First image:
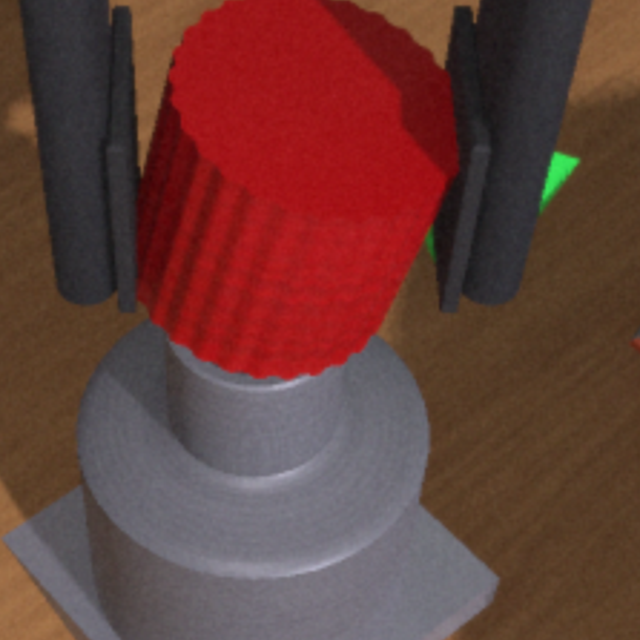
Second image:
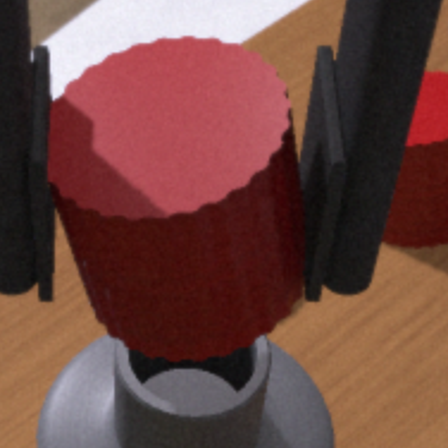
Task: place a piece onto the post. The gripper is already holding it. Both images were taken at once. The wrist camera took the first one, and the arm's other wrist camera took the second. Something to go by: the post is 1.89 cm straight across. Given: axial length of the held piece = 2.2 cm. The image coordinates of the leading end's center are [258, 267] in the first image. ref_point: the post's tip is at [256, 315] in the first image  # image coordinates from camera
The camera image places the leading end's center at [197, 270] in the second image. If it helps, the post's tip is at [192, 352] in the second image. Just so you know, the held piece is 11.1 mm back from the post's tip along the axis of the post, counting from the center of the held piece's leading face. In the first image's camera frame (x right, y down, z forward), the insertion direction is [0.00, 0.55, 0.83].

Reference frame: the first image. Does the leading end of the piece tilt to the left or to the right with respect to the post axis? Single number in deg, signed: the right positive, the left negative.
-12
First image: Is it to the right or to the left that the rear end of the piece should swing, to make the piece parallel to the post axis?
Left
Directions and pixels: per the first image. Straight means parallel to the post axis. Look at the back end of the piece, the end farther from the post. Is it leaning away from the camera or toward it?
Toward it
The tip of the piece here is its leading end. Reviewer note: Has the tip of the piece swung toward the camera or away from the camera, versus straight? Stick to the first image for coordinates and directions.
The tip has swung 2° away from the camera.
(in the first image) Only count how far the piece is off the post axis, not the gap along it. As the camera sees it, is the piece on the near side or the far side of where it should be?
the near side
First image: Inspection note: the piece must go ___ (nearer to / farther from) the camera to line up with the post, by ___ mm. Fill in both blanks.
Farther from, 3.4 mm
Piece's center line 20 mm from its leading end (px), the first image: [313, 120]
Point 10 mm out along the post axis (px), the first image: [258, 248]
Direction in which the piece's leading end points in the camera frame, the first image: [-0.21, 0.50, 0.84]
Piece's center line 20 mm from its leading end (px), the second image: [166, 140]
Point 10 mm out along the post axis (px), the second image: [197, 300]
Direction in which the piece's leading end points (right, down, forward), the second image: [0.21, 0.55, 0.81]
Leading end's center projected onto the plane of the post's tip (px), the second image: [192, 328]
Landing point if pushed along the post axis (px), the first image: [255, 341]
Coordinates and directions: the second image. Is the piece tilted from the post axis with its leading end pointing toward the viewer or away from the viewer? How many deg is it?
Toward, 2°
